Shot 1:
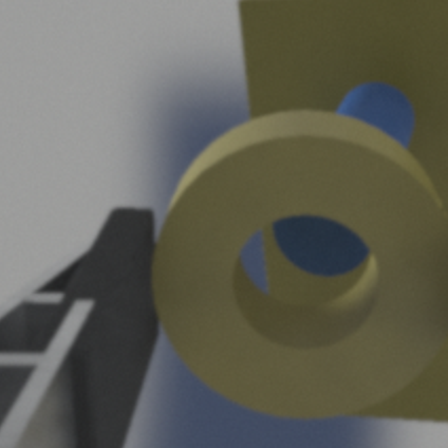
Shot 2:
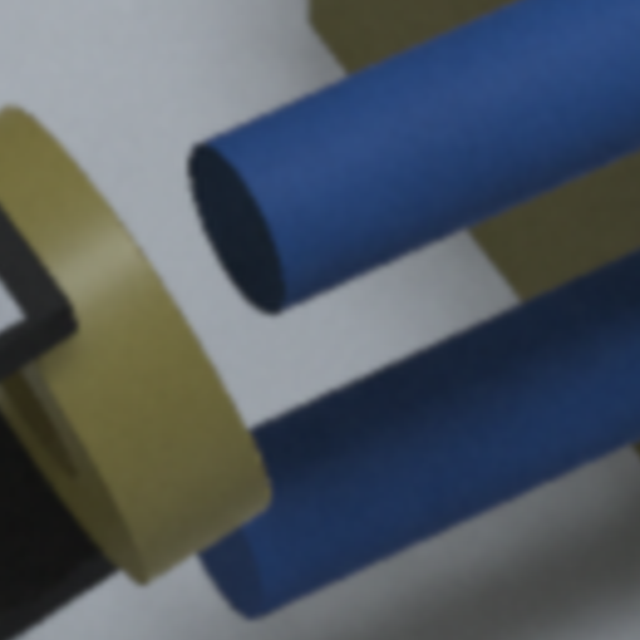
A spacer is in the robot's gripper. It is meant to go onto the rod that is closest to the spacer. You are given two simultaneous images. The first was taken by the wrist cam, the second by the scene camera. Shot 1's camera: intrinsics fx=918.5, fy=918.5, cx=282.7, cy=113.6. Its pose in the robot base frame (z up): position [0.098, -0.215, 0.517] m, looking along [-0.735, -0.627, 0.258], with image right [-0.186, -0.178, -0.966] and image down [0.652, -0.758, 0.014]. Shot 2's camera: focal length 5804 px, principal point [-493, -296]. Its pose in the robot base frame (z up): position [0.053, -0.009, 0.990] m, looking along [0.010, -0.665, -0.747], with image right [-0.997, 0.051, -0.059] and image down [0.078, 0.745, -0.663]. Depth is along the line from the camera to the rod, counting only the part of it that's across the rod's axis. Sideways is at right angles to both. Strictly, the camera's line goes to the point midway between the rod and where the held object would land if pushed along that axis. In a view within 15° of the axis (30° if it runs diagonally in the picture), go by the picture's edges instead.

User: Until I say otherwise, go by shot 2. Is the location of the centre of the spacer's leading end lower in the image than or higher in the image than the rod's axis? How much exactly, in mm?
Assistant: Lower, 2.6 mm
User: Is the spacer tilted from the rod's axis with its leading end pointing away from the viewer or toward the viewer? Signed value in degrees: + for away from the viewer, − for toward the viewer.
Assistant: -10
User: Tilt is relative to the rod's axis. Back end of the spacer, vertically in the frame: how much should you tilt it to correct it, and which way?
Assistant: 8°, up
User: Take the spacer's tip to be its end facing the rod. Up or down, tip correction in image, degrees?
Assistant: Down 8°
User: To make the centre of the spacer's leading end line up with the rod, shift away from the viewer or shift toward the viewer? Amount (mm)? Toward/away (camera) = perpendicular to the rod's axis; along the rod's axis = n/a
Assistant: Away, 1.5 mm
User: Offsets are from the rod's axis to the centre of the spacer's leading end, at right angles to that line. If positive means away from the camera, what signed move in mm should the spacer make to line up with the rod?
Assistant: +1.5 mm
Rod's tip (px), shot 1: [322, 230]
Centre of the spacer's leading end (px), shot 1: [305, 245]
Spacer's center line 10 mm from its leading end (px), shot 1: [305, 272]
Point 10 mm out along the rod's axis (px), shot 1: [309, 256]
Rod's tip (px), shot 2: [235, 229]
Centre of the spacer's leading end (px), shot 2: [137, 304]
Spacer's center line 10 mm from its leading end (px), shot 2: [47, 362]
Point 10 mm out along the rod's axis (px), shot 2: [142, 271]
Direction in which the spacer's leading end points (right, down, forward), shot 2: [0.85, -0.52, 0.10]
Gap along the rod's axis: 12.2 mm
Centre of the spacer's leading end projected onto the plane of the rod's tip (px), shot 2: [252, 252]
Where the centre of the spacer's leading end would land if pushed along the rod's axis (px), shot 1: [321, 213]
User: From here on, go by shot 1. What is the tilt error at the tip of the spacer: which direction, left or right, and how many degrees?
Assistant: Left, 10°
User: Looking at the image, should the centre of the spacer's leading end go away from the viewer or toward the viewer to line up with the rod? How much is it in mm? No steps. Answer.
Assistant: Away, 2.6 mm
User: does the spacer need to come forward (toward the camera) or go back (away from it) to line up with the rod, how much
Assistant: back, 2.6 mm
